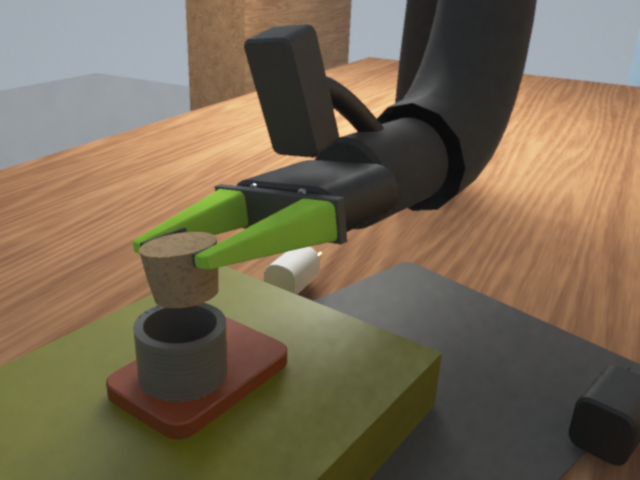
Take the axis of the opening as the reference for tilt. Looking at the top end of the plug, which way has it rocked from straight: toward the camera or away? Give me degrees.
Away from the camera, 8°
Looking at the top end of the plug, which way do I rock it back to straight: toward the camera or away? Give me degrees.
Toward the camera, 8°
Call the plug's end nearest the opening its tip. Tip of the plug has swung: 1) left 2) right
2
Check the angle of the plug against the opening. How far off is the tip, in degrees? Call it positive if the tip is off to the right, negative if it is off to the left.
+6°
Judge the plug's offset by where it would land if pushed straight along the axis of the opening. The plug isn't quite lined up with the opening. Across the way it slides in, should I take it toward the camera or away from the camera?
toward
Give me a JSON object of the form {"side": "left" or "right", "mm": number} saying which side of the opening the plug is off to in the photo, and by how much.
{"side": "right", "mm": 4}
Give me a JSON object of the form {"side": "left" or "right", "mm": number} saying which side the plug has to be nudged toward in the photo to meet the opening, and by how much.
{"side": "left", "mm": 4}
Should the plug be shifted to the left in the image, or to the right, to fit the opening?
It should be shifted to the left.
